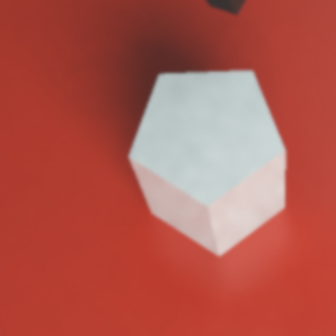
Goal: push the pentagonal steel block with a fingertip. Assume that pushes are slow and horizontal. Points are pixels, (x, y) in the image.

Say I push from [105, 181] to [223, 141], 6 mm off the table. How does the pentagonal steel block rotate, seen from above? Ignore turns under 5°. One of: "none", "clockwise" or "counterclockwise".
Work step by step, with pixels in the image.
In the image, it goes mostly right.
The center of mass is at [212, 162]. Projected to the push's height, it's at [216, 182].
The push's line passes above the center of mass.
Pushing right, above the center of mass, turns it clockwise.
Answer: clockwise
